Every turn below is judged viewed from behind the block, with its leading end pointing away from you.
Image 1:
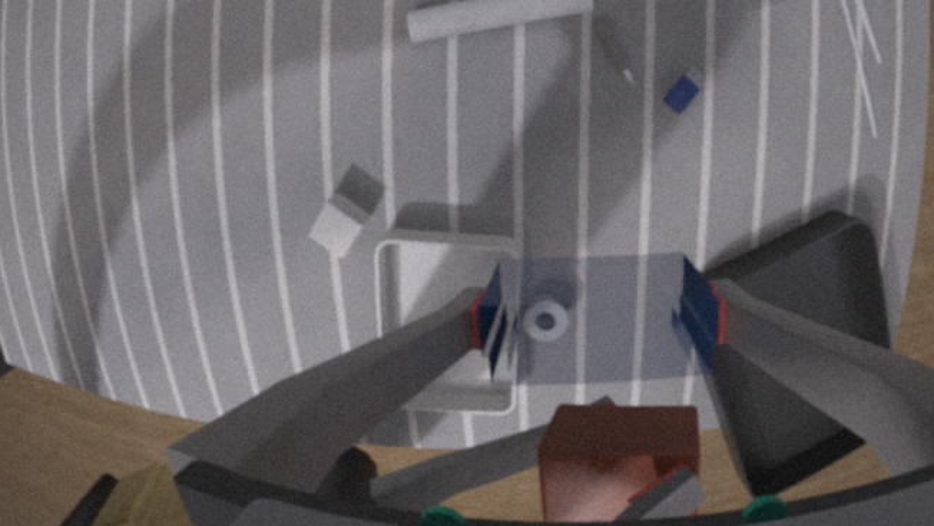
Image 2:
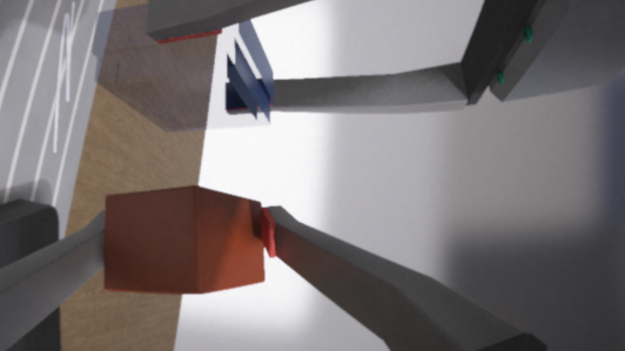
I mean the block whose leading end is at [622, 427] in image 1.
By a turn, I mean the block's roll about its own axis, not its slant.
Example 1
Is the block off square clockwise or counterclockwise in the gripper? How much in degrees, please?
Counterclockwise, 30 degrees

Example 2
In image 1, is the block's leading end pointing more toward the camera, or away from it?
Toward
